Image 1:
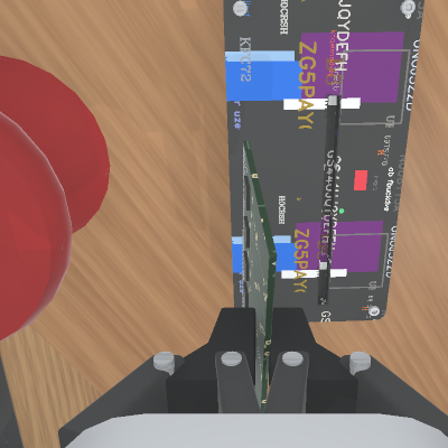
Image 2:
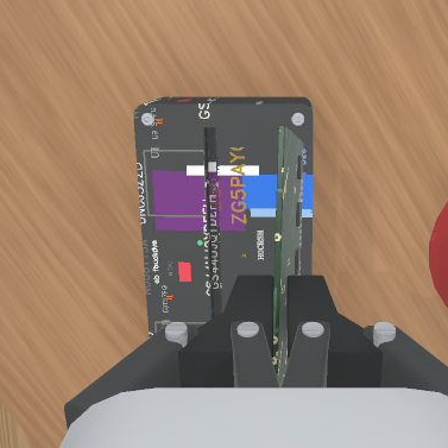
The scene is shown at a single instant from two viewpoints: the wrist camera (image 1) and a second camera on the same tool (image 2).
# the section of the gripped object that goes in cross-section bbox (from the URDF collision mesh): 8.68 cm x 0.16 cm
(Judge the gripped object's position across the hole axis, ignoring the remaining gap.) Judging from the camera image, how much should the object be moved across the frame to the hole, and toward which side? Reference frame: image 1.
32.1 mm toward the right

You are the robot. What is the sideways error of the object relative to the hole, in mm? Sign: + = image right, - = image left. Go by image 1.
-32.1 mm

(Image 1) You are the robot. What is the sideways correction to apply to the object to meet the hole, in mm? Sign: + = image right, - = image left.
+32.1 mm

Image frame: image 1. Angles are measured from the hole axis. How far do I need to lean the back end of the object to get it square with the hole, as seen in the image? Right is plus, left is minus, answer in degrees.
-3°

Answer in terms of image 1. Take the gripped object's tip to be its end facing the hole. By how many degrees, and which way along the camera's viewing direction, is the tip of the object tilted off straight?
17° toward the camera
